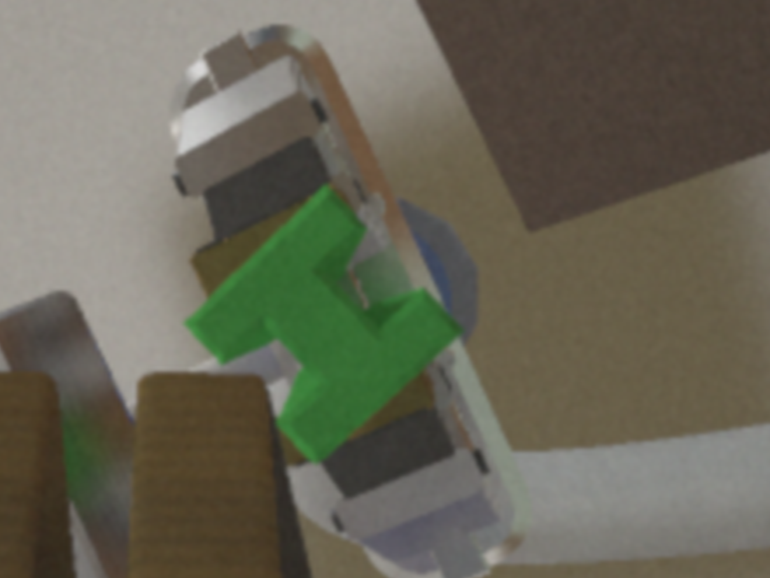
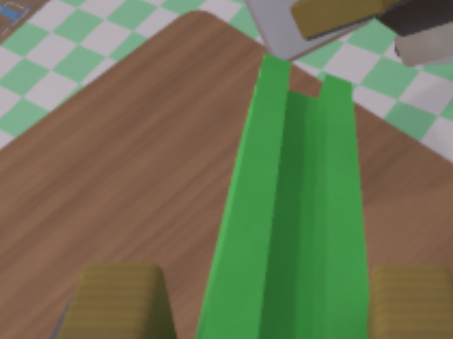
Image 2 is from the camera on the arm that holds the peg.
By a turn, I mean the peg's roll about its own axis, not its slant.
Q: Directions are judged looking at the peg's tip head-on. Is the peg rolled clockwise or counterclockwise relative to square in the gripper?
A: counterclockwise

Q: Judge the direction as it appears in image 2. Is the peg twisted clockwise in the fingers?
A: yes

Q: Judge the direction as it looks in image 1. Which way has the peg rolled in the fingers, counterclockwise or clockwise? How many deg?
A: 18 degrees counterclockwise

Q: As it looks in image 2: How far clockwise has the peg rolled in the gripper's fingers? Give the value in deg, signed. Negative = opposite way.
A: 18
